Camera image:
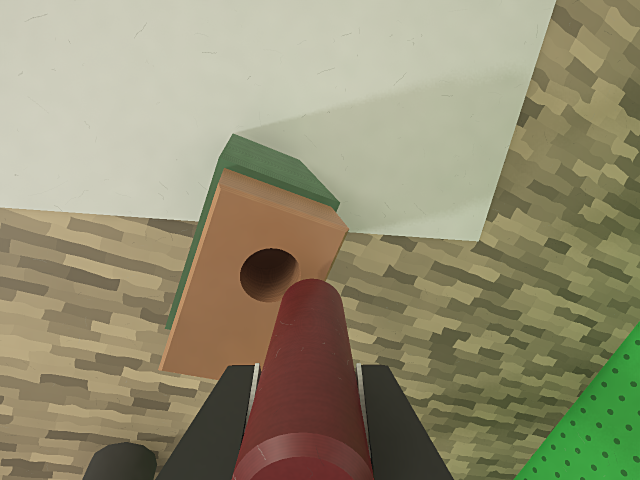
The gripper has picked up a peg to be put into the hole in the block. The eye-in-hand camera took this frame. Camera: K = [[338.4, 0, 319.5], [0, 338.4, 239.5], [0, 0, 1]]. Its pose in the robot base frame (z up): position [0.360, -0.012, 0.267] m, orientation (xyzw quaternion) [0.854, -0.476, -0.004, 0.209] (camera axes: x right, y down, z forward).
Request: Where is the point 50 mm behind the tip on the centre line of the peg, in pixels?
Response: (307, 406)
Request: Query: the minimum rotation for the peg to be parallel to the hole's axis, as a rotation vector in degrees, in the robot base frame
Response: [14, -2, 0]
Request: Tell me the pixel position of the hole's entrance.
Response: (270, 276)
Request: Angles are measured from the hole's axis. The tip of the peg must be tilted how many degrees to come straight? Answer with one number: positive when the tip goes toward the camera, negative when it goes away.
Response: +11°
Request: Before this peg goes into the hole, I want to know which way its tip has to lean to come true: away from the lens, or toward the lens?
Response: Toward the lens
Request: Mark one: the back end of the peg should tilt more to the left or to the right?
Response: right
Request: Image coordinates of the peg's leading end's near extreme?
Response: (307, 282)
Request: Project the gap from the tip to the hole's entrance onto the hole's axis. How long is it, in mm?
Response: 10.1 mm
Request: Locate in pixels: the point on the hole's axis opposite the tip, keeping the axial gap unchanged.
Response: (272, 290)
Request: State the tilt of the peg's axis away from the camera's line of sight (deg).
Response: 23°
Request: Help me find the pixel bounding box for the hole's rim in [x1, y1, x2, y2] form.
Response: [239, 248, 300, 302]
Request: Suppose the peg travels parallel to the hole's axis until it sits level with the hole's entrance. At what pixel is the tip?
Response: (307, 291)
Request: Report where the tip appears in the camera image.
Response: (311, 306)
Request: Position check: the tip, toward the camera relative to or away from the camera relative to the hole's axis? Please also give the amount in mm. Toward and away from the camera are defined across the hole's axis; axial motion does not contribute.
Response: Away, 9.7 mm
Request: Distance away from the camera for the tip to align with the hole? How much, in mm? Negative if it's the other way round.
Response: -9.7
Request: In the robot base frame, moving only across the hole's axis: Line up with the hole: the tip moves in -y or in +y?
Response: +y
